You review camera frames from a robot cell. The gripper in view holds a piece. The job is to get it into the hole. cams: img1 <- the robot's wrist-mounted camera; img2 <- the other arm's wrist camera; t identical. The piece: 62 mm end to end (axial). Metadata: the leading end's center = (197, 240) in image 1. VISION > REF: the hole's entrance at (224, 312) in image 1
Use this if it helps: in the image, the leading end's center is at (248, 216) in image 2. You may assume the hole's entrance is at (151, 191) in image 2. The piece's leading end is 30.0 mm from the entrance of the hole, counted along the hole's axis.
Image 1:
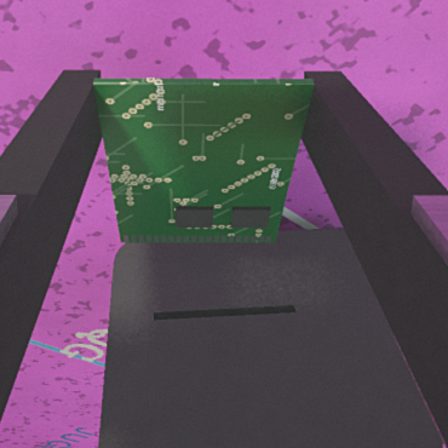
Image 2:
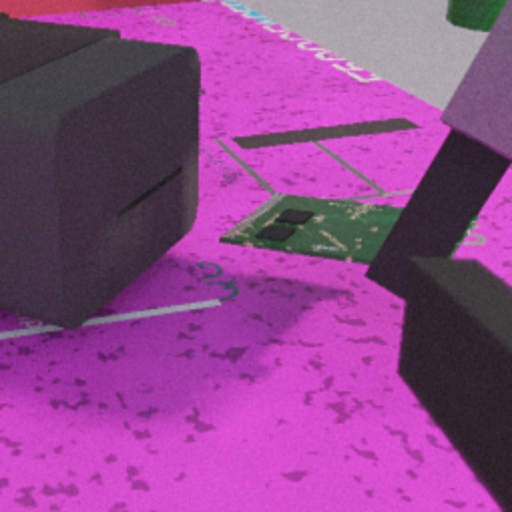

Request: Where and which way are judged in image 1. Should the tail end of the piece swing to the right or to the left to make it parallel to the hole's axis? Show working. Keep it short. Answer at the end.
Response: Leading end at (197, 240)
50 mm back along its center line: (202, 121)
If it were straight, that would be at (196, 105)
The difference has a component of 7.0 px to the right
At about 4.79 px/mm, that's 7.0 / 4.79 = 1.5 mm
Its tail end leans asin(1.5 / 50) = 2° that way, so its leading end points to the left
Answer: left
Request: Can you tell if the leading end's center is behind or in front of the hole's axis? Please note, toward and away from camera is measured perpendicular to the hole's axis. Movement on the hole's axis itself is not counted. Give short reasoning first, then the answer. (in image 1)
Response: Image 1: leading end at (197, 240), hole at (224, 312)
Image 2: leading end at (248, 216), hole at (151, 191)
Let g be the gap along the axis, d the offset away from image 1's camera, and s the offset to the right in image 1
s ≈ -8.0 mm
In image 1 it looks 16.8 mm out along the axis: 0.43 g + 0.9 d + 0.05 s = 16.8
In image 2 it looks 30.9 mm out along the axis: 0.9 g + 0.16 d - 0.41 s = 30.9
Solving: g = 29.8 mm, d = 4.9 mm
Answer: behind
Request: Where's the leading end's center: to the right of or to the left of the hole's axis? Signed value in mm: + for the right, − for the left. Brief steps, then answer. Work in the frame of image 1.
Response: Leading end at (197, 240), hole at (224, 312)
Gap along the axis ≈ 30.0 mm
Pushed straight in, it lands at (198, 296)
Its miss has a component of 26.3 px to the left
Scale that way ≈ 3.31 px/mm
Offset = 26.3 / 3.31 = 7.9 mm
Answer: -7.9
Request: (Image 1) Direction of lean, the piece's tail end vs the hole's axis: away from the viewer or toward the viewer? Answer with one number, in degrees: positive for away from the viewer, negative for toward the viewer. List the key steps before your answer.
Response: Leading end at (197, 240)
50 mm back along its center line: (202, 121)
If it were straight, that would be at (196, 105)
The difference has a component of 15.0 px toward the viewer
At about 3.37 px/mm, that's 15.0 / 3.37 = 4.5 mm
Its tail end leans asin(4.5 / 50) = 5° that way, so its leading end points away from the viewer
Answer: -5
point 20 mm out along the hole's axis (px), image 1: (226, 277)
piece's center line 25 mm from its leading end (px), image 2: (327, 226)
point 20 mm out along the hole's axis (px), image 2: (209, 203)
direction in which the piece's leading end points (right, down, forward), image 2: [-0.83, -0.12, 0.55]
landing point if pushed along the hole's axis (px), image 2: (162, 198)
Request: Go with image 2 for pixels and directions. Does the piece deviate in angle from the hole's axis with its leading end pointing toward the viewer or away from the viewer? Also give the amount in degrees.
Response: 3 deg away
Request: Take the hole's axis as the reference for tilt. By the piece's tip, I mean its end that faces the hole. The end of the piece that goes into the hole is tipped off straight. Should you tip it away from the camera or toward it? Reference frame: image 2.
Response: toward
